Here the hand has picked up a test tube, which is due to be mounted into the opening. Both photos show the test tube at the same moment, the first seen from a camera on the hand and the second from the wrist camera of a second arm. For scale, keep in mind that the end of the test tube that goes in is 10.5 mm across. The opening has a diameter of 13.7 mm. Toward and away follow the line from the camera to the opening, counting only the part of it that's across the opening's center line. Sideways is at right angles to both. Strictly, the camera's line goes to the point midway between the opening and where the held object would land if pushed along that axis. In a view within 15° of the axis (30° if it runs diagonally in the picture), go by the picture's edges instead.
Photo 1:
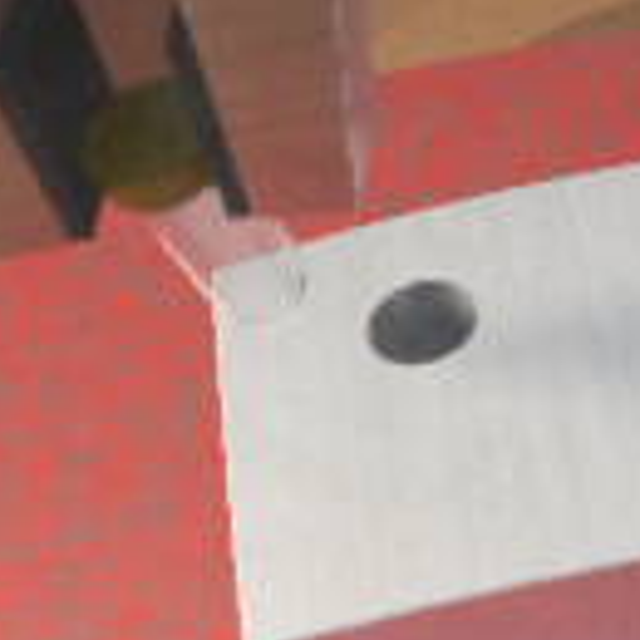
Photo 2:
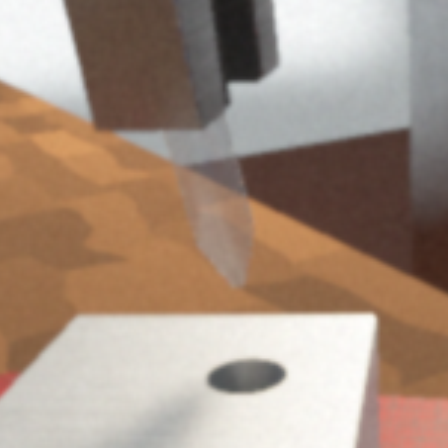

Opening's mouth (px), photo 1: [422, 321]
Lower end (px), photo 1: [286, 319]
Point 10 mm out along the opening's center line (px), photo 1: [401, 272]
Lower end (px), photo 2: [238, 284]
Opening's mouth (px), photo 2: [247, 375]
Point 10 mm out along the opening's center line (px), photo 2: [242, 319]
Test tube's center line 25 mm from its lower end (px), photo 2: [200, 145]
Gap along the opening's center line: 11.0 mm
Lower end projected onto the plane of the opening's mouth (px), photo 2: [244, 342]
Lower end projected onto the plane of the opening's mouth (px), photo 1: [315, 370]
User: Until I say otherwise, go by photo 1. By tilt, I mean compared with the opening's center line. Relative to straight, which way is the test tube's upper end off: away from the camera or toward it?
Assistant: Its upper end is off toward the camera.
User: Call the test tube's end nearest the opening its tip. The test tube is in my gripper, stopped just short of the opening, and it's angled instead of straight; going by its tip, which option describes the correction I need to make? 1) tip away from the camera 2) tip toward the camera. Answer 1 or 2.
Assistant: 2
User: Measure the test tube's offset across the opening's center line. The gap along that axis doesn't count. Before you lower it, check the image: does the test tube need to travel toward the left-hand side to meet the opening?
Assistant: No
